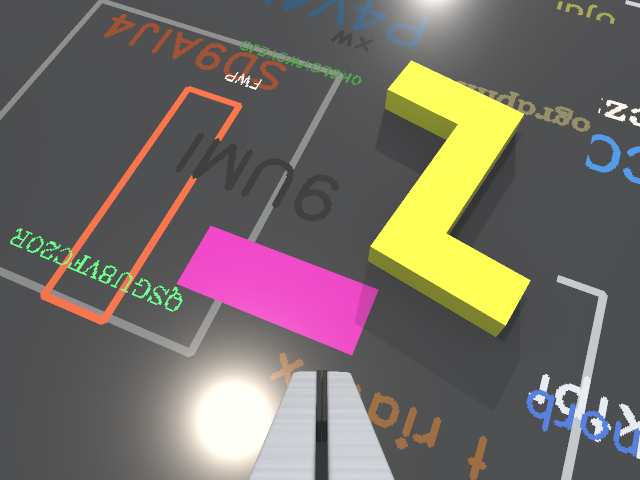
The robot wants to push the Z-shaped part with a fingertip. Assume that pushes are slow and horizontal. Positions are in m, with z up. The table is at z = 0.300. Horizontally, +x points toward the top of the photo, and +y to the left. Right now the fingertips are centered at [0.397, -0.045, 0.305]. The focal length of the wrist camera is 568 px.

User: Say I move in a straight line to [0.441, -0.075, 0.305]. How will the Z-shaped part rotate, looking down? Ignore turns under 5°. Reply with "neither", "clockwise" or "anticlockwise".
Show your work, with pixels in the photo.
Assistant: The push goes from [321, 379] to [413, 241].
In the photo, it goes mostly up.
The center of mass is at [449, 184].
The push's line passes through the center of mass.
Pushing up, through the center of mass, slides it with almost no turn.
Answer: neither
